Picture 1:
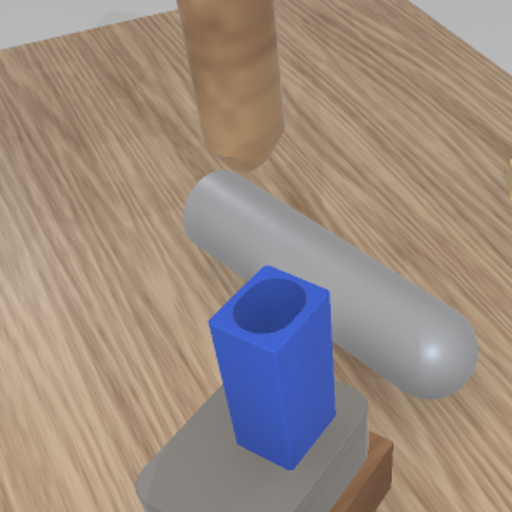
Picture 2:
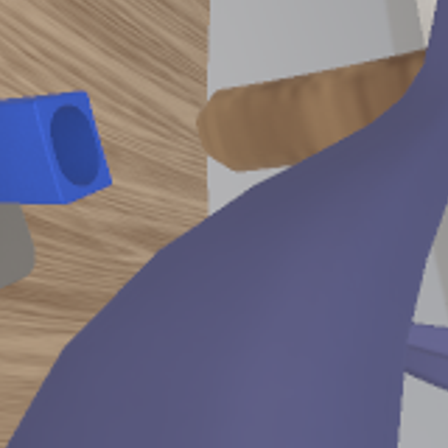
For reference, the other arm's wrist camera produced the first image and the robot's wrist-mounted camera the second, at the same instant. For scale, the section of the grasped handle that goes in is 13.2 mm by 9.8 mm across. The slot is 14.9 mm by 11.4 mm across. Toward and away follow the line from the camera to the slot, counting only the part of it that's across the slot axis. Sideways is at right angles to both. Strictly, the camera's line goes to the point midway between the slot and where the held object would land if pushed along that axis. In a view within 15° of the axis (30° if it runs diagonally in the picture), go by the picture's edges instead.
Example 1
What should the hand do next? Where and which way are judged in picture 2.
It's lined up and straight, so push it straight in.

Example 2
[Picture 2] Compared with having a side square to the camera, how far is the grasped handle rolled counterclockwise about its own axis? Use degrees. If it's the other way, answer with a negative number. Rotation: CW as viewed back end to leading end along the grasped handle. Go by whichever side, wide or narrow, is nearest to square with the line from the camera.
9
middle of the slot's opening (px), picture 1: x=269, y=305
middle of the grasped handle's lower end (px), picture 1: x=248, y=156
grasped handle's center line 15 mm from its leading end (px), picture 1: x=233, y=55
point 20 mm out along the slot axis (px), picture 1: x=257, y=213
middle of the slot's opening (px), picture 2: x=75, y=145
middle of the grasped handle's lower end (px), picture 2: x=209, y=133
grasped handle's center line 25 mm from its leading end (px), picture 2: x=355, y=110
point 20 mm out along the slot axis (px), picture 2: x=160, y=138
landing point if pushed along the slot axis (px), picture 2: x=74, y=145
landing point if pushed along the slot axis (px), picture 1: x=268, y=304

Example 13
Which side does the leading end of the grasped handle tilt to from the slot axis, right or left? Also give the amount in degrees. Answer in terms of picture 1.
0°
